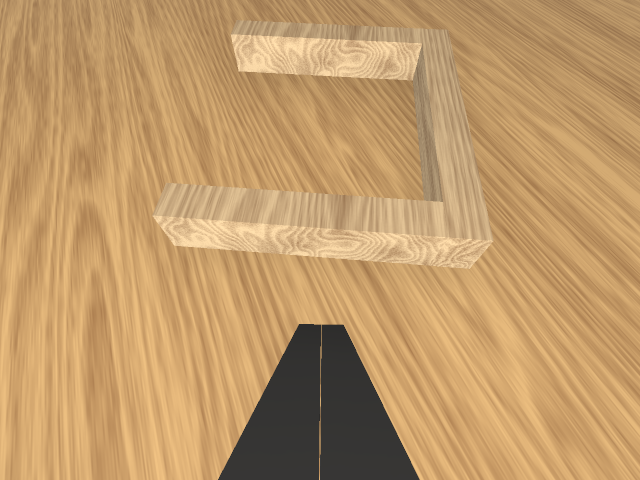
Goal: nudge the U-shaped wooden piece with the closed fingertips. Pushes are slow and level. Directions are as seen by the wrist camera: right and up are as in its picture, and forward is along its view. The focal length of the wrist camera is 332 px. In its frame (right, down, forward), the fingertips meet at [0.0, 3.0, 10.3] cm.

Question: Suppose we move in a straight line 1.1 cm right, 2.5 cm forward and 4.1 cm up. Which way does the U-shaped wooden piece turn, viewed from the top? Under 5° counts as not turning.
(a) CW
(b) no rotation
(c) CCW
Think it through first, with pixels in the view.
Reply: The push goes from [321, 337] to [349, 211].
In the view, it goes mostly up.
The center of mass is at [365, 123]. Projected to the push's height, it's at [363, 133].
The push's line passes through the center of mass.
Pushing up, through the center of mass, slides it with almost no turn.
Answer: b

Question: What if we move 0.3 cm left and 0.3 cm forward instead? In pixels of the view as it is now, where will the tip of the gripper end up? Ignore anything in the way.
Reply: [312, 334]
